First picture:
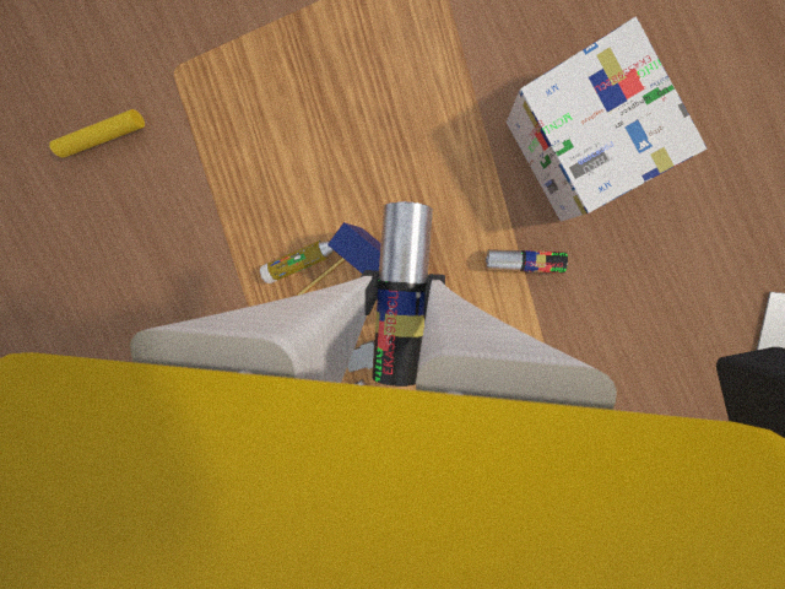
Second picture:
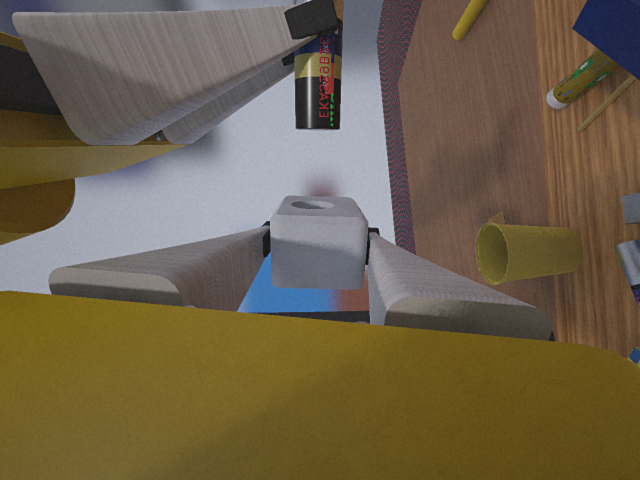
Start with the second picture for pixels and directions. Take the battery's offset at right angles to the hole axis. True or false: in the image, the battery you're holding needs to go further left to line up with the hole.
True
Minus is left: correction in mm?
-1.4 mm
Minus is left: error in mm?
1.4 mm
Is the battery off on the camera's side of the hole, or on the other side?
the other side
